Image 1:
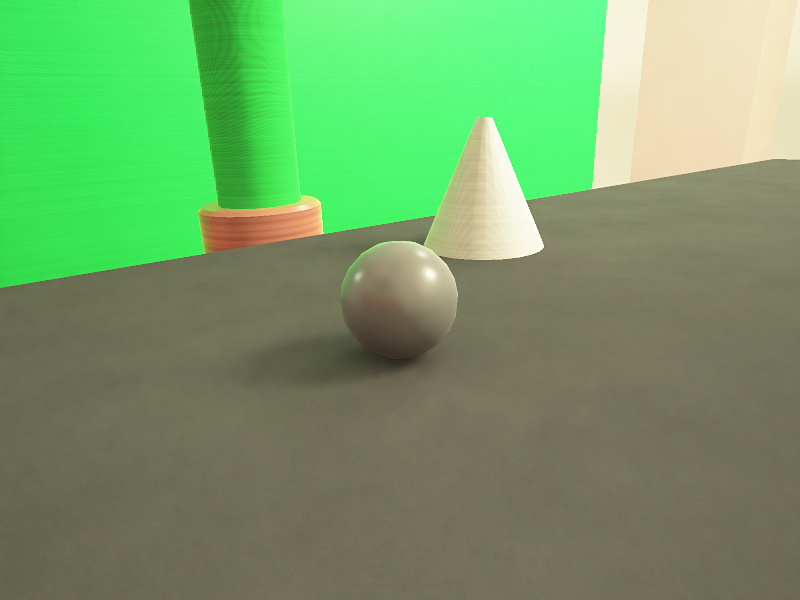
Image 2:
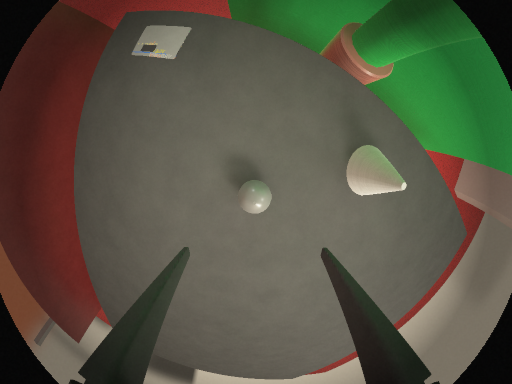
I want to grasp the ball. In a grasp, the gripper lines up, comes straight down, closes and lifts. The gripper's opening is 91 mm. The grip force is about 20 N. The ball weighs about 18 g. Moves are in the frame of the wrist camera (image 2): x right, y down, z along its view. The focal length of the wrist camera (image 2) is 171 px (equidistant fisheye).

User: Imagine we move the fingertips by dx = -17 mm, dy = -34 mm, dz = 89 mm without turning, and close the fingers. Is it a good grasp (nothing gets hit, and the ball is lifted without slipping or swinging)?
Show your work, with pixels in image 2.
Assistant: Open fingertips: [202, 197] and [280, 198]
Their height above the table: 19 mm
Way in: clear.
The fingers overlap it by 19 mm from their tips.
Width at the pads: 37 mm
Once gripped, the pads press on it about 5° from head-on.
Weight: about 18 g
Center of mass: [254, 196], 2 mm horizontally from the middle of where it's gripped
The pads can hold that.
Answer: Yes.

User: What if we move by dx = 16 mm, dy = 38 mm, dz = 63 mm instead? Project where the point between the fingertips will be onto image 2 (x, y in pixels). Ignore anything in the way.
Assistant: [270, 266]

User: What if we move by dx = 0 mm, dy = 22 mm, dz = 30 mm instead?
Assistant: [255, 266]

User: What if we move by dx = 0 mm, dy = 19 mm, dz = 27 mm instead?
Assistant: [255, 263]

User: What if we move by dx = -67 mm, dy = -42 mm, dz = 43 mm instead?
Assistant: [184, 191]
